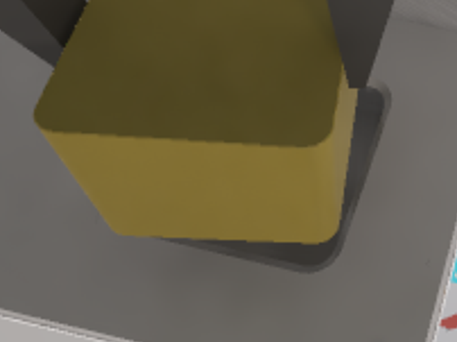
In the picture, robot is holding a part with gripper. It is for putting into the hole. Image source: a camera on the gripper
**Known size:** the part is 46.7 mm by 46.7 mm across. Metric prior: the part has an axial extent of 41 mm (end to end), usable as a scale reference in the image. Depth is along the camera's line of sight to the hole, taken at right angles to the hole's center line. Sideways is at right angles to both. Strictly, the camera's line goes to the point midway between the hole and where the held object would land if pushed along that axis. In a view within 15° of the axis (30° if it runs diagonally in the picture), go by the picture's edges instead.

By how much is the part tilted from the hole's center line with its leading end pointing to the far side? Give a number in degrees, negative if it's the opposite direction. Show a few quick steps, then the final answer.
Leading end at (246,143)
30 mm back along its center line: (226,65)
If it were straight, that would be at (206,80)
The difference has a component of 5.7 px to the far side
At about 4.34 px/mm, that's 5.7 / 4.34 = 1.3 mm
Its tail end leans asin(1.3 / 30) = 2° that way, so its leading end points to the near side
Answer: -2
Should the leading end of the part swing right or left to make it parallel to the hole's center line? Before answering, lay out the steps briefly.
Leading end at (246,143)
30 mm back along its center line: (226,65)
If it were straight, that would be at (206,80)
The difference has a component of 24.6 px right
At about 5.56 px/mm, that's 24.6 / 5.56 = 4.4 mm
Its tail end leans asin(4.4 / 30) = 8° that way, so its leading end points left
Answer: Right
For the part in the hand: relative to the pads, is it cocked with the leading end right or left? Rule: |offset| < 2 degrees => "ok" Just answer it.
Left
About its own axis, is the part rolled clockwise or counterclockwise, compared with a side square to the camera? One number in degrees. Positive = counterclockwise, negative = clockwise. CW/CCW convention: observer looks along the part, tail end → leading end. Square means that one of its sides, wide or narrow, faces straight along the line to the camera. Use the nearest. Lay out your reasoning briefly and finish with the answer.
Across its leading end, its midline runs from (138,136) to (349,149)
Square to the camera, that would run from (134,173) to (346,116)
So it's rolled about 23° clockwise
Answer: -23
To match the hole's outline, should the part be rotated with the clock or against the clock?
with
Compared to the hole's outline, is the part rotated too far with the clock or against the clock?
against
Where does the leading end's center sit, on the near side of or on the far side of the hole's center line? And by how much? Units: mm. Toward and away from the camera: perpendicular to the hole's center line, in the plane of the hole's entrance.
1.7 mm to the near side
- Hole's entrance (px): (265,149)
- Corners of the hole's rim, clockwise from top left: (214,47), (389,87), (326,269), (122,221)
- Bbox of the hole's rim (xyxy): [122, 47, 389, 269]
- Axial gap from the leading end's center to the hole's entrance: 10.9 mm
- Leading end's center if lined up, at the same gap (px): (255,131)
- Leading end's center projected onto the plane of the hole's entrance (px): (258,160)
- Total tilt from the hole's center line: 9 degrees
